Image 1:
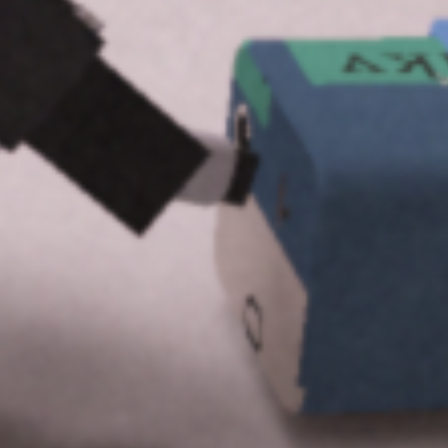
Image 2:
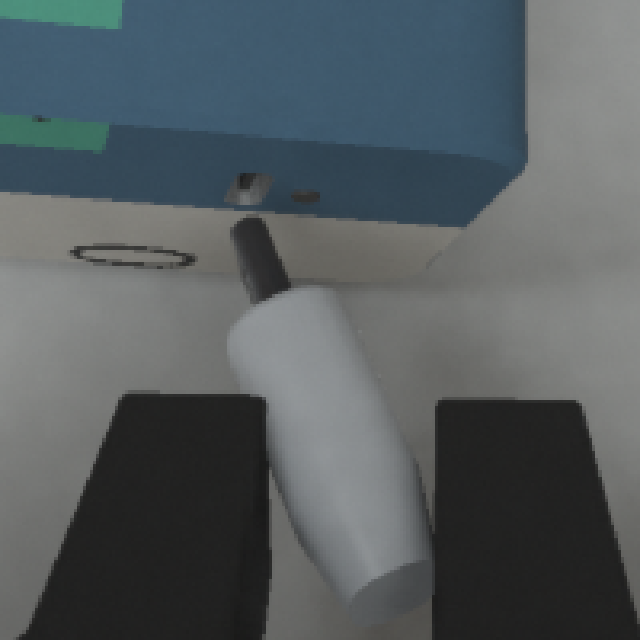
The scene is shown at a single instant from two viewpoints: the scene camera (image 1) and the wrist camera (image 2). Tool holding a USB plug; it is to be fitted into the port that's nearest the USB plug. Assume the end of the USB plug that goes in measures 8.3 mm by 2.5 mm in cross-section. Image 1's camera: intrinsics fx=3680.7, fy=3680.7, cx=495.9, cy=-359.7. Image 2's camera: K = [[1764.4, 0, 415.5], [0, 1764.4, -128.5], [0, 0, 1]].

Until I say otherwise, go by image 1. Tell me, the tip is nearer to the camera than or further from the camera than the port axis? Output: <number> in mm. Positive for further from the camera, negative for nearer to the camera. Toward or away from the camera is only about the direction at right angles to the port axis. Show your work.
Image 1: tip at (249, 180), port at (280, 201)
Image 2: tip at (251, 247), port at (248, 189)
Let g be the gap along the axis, d the offset away from image 1's camera, and s the offset downward in image 1
s ≈ -3.1 mm
In image 1 it looks 4.5 mm out along the axis: 0.96 g + 0.27 d = 4.5
In image 2 it looks 0.4 mm across the axis (right is positive): -0.95 d + 0.31 s = 0.4
Solving: g = 5.1 mm, d = -1.4 mm
Answer: -1.4
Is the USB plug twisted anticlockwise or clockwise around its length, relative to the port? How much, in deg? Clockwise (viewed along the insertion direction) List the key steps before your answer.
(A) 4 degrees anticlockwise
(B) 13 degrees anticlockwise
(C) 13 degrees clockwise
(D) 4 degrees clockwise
Across its tip, its midline runs from (240, 207) to (257, 152)
Matched to the port, that would run from (236, 205) to (261, 155)
So it's rolled about 13° anticlockwise
Answer: B
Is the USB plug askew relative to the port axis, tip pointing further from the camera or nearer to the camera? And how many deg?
28 degrees further
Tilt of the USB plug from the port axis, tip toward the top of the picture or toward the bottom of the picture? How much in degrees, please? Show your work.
Tip at (249, 180)
10 mm back along its center line: (198, 167)
If it were straight, that would be at (181, 181)
The difference has a component of 13.3 px toward the top of the picture
At about 7.04 px/mm, that's 13.3 / 7.04 = 1.9 mm
Its back end leans asin(1.9 / 10) = 11° that way, so its tip points toward the bottom of the picture
Answer: 11 degrees down
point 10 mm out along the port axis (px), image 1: (213, 202)
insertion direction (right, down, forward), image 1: [0.95, 0.03, 0.32]
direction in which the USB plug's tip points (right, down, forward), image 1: [0.68, 0.28, 0.68]
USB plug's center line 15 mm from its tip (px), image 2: (329, 434)
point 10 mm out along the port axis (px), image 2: (240, 328)
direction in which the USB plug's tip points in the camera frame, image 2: [-0.39, -0.66, 0.64]
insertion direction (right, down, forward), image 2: [0.02, -0.90, 0.44]
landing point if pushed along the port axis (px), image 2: (255, 176)
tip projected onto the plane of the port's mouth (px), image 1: (283, 179)
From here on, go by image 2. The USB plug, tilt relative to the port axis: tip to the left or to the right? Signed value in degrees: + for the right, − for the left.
-22
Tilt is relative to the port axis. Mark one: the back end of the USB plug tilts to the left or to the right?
right
